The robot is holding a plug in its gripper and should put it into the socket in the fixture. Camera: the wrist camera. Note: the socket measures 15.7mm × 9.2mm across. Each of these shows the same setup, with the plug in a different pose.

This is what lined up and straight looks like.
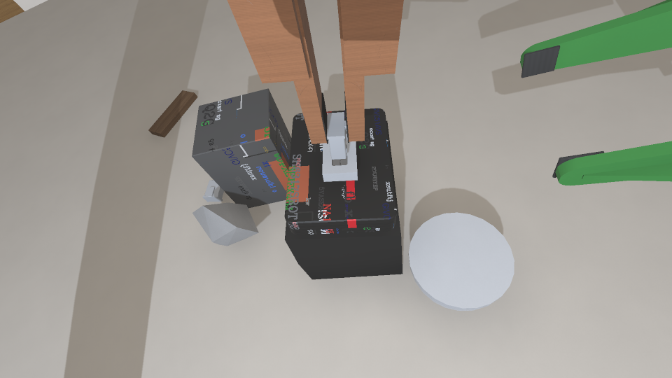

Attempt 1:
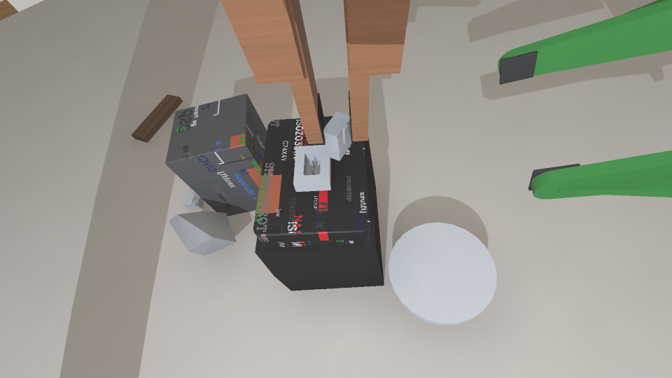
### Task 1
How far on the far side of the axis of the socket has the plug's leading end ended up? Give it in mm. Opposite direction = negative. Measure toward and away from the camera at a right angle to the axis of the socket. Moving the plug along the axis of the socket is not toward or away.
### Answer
6.0

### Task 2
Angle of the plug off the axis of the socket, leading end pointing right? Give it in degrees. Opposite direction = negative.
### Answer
-1
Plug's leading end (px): (339, 149)
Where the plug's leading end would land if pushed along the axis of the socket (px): (339, 150)
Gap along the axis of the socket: 0.4 mm

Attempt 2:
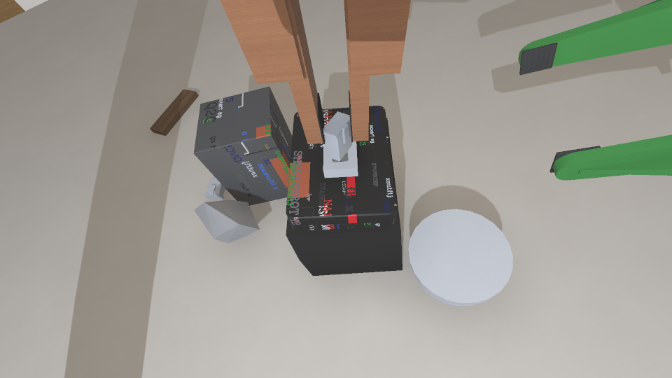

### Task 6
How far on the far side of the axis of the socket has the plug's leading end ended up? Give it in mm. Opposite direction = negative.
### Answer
-4.4
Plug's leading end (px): (339, 150)
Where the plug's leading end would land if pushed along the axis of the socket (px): (340, 156)
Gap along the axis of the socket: 6.0 mm

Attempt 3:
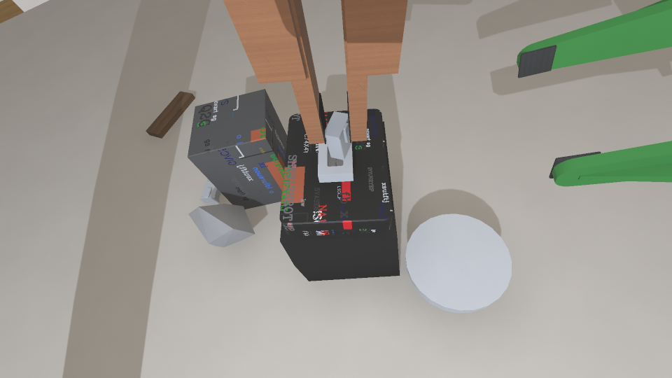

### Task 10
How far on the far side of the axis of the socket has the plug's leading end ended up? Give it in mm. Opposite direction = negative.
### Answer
0.8

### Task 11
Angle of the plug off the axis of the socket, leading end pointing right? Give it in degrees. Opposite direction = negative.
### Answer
4
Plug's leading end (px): (341, 148)
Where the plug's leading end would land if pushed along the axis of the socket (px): (342, 153)
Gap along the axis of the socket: 4.1 mm

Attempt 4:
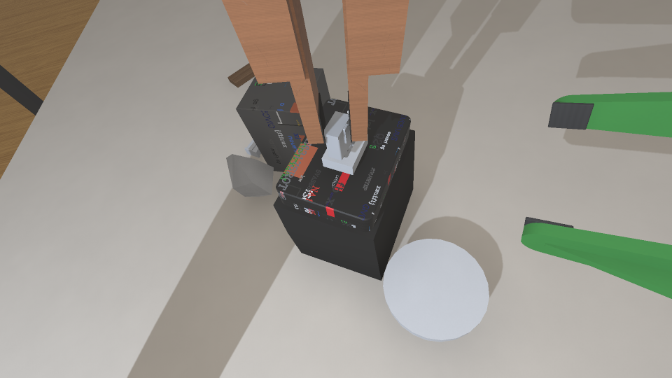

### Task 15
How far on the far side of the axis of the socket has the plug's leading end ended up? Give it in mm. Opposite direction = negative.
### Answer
-9.1

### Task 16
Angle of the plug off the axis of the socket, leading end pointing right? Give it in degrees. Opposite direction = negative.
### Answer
1
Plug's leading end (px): (340, 149)
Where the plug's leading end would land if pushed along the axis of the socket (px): (341, 158)
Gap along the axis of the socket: 8.9 mm

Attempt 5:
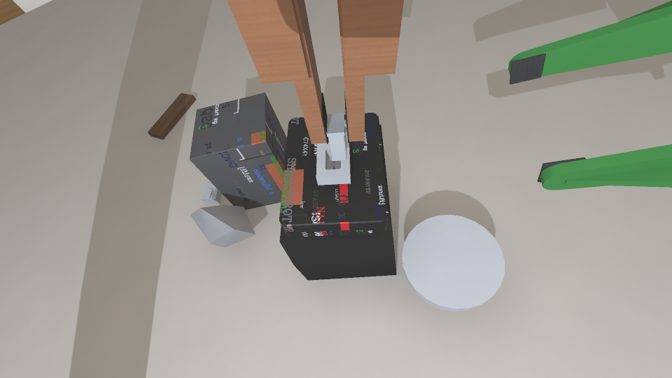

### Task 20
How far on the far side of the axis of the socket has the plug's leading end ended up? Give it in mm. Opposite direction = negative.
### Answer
-3.5

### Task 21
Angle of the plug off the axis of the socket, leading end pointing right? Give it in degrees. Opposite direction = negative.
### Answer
0
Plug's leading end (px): (339, 151)
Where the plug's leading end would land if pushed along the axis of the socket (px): (340, 162)
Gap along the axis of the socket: 9.9 mm

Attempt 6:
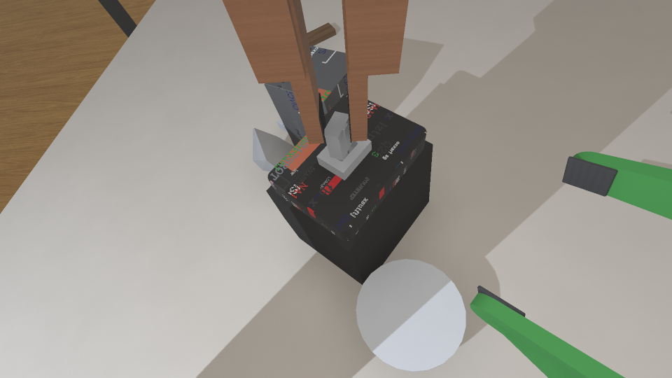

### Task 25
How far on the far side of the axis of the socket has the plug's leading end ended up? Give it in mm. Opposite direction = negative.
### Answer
-1.3

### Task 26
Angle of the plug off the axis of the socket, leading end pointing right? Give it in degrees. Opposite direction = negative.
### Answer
1
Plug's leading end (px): (341, 148)
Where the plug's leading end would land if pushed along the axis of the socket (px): (341, 150)
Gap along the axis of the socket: 2.0 mm

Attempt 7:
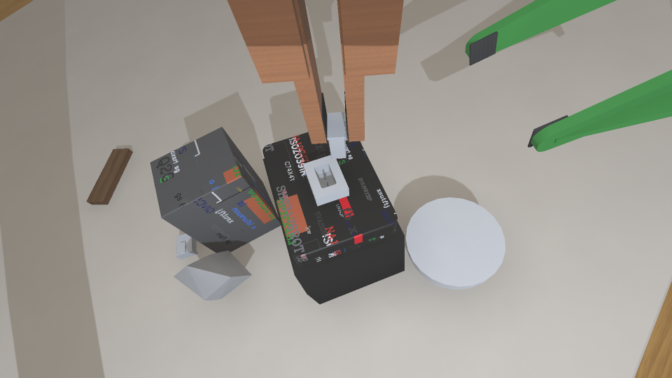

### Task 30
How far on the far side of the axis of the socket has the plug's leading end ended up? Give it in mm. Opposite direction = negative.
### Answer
10.5
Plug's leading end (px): (338, 148)
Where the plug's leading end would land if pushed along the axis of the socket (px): (339, 158)
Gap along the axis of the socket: 10.1 mm
